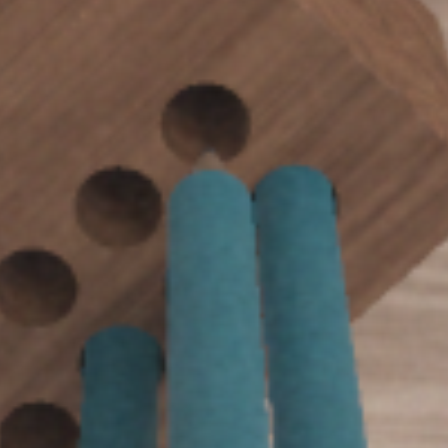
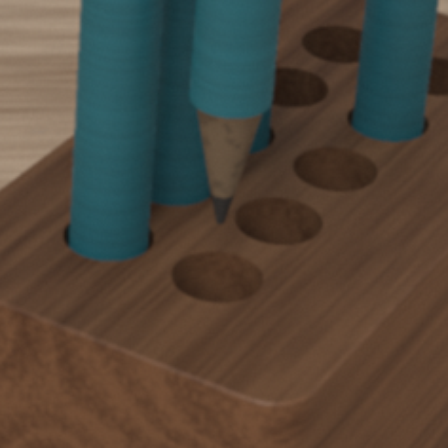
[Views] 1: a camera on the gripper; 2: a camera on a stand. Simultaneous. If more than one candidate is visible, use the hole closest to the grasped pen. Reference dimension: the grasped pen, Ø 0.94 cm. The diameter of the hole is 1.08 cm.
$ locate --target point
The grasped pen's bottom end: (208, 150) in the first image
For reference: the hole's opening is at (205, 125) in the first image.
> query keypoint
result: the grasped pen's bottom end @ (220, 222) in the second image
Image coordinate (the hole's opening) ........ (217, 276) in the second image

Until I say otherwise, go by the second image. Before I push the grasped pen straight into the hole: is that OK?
Yes. It's lined up and straight, so push it straight in.
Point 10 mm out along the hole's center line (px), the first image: (206, 158)
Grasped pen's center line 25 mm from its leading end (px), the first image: (211, 240)
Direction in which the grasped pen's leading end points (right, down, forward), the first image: [-0.01, -0.43, 0.90]
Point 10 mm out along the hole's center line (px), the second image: (223, 204)
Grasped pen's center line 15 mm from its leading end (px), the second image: (229, 110)
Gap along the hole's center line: 7.7 mm
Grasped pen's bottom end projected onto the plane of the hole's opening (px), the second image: (215, 277)
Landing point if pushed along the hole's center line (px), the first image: (207, 124)
